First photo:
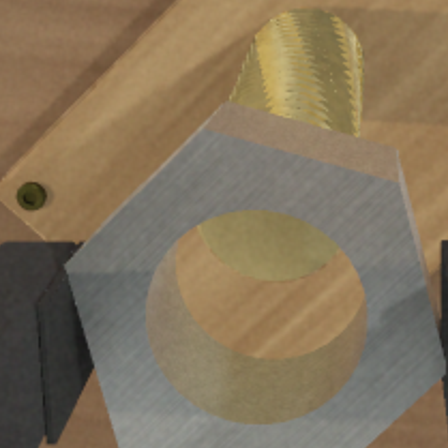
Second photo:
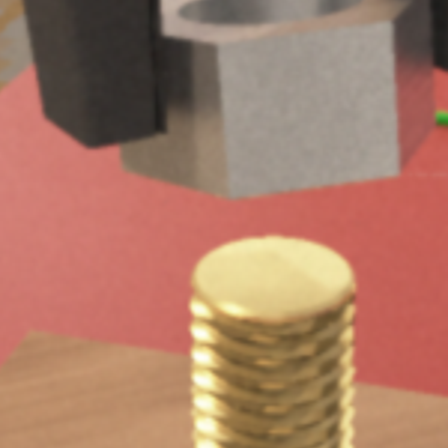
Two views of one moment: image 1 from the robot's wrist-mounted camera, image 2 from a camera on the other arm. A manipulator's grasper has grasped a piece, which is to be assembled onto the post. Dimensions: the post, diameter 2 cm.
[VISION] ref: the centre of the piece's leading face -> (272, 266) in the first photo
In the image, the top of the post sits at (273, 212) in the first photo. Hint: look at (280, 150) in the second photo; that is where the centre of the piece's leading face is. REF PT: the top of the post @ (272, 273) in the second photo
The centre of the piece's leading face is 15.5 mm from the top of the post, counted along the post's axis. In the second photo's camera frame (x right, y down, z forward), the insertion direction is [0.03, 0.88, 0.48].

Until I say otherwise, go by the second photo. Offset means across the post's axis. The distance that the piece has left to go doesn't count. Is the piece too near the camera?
No

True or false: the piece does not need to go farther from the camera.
True
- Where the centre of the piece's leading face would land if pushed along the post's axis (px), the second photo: (280, 269)
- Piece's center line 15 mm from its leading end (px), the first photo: (258, 311)
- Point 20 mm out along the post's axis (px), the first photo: (256, 289)
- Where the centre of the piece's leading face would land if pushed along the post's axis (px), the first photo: (283, 208)
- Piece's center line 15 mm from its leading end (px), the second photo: (271, 21)

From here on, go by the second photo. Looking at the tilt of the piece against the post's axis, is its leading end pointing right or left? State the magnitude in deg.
Right, 4.2°

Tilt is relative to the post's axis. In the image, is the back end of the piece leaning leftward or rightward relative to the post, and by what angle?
Leftward, 4.2°

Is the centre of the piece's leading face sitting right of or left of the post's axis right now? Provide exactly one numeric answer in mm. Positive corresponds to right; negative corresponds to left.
0.9
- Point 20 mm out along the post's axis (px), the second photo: (272, 117)

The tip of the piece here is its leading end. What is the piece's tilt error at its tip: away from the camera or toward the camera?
The tip is off by 8.3° toward the camera.
